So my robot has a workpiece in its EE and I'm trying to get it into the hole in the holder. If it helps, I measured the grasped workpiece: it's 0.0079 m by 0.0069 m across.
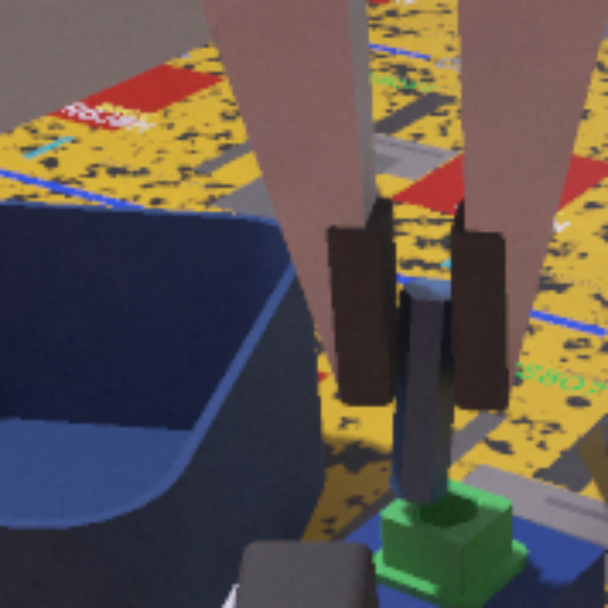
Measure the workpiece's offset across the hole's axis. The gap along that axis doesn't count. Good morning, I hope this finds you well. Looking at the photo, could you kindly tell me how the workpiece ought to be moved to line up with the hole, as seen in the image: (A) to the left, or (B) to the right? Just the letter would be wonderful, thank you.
B

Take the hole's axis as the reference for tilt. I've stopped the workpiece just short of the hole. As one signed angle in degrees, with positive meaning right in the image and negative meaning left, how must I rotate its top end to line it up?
-5.4°

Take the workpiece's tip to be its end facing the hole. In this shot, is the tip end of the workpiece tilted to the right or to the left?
It's tilted to the left.
